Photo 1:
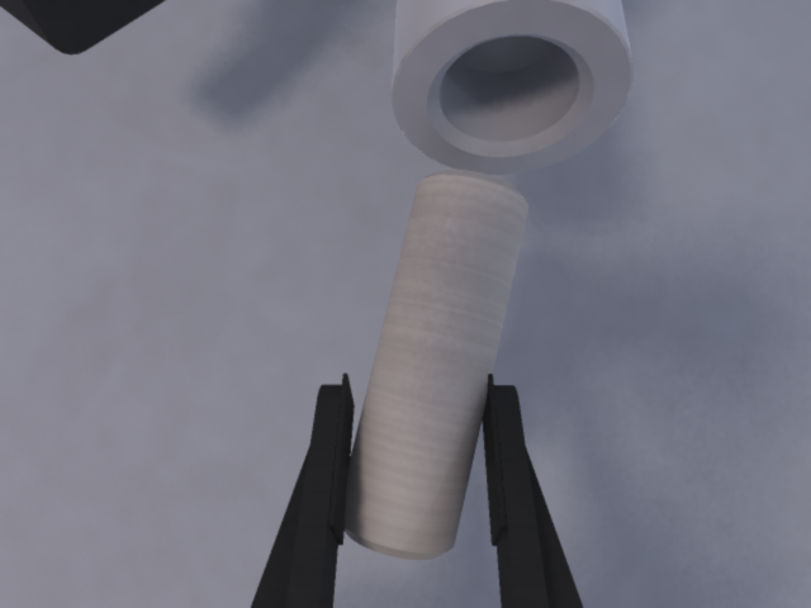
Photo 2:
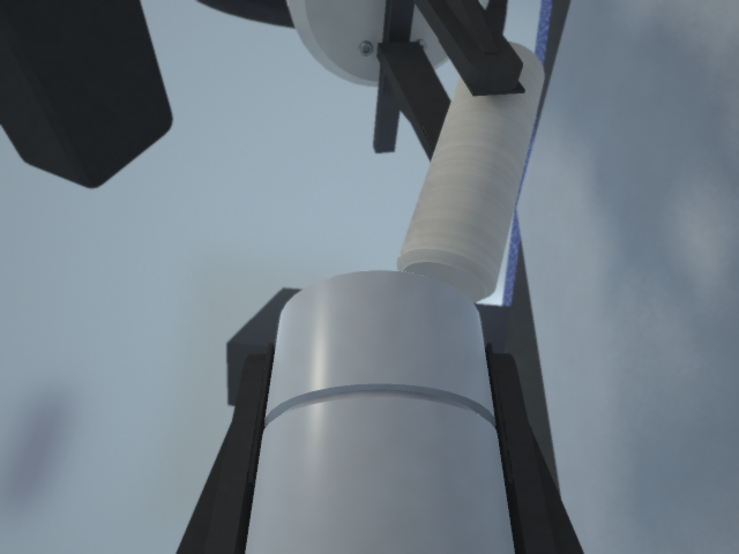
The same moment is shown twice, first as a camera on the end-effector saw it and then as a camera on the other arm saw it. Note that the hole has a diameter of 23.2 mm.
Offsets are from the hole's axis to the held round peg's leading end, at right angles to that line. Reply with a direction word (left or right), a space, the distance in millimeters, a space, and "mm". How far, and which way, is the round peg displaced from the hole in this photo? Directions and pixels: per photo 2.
right 12.9 mm
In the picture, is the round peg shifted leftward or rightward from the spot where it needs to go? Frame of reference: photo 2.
It's shifted rightward.
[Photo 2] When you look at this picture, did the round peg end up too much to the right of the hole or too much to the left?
right
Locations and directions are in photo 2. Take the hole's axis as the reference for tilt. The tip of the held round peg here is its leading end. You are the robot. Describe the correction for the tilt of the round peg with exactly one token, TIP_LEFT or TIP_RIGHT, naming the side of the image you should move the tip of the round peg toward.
TIP_RIGHT
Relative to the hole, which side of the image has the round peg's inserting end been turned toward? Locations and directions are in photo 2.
Left
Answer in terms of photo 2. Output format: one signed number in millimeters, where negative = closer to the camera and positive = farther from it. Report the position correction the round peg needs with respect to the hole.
2.6
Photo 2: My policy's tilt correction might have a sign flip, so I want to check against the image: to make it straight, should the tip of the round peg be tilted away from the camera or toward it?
The tip should be tilted toward the camera.
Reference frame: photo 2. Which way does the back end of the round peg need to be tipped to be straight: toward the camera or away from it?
The back end needs to be tipped away from the camera.
